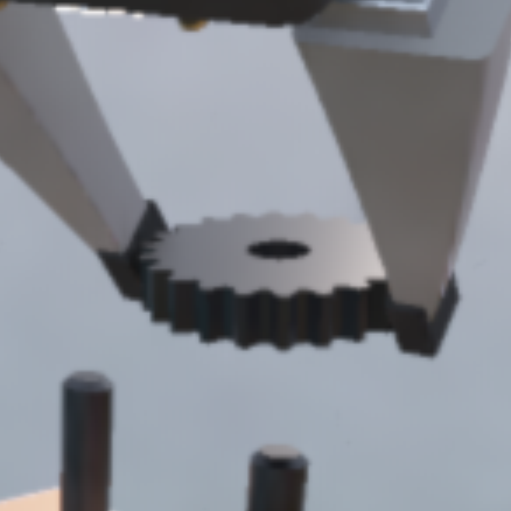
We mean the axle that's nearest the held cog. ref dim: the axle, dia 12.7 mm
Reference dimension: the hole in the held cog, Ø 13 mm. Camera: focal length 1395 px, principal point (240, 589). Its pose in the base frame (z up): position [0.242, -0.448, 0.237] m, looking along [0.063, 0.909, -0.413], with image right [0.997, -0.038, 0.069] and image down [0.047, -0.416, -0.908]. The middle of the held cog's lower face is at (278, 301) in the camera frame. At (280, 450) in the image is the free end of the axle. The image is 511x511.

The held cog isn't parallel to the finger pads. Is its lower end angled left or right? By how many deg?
1 deg right

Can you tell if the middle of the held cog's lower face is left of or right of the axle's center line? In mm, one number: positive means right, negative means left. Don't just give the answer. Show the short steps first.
Lower end at (278, 301), axle at (280, 450)
Gap along the axis ≈ 32.0 mm
Pushed straight on, it lands at (265, 451)
Its miss has a component of 14.1 px left
Scale that way ≈ 4.7 px/mm
Offset = 14.1 / 4.7 = 3.0 mm
So: -3.0

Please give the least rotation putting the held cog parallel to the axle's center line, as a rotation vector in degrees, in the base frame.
[-6, 4, 0]

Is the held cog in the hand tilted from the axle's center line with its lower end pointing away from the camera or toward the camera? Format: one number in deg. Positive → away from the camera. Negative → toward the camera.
+6

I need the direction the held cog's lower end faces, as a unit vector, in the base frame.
[0.07, 0.11, -0.99]

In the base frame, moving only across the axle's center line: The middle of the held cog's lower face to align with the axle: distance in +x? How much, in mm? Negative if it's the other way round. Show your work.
Move right ≈ 3.0 mm, along [1.00, -0.09, 0.00]
Move away from the camera ≈ 1.1 mm, along [0.09, 1.00, 0.00]
x: 3.0 × 1.0 + 1.1 × 0.09 = 3.1 mm
So: +3.1

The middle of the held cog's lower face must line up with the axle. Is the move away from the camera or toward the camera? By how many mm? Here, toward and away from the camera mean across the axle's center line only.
Hard to tell from this view: somewhere between 6.0 mm toward and 5.0 mm away. A closer look or another angle would help.

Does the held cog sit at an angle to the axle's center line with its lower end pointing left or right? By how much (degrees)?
4 deg right

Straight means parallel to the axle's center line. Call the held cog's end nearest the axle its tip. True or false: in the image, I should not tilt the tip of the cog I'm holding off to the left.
False
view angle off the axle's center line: 71 deg
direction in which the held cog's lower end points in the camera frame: [0.00, 0.86, 0.51]
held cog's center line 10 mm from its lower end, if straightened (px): (282, 251)
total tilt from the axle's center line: 7 deg
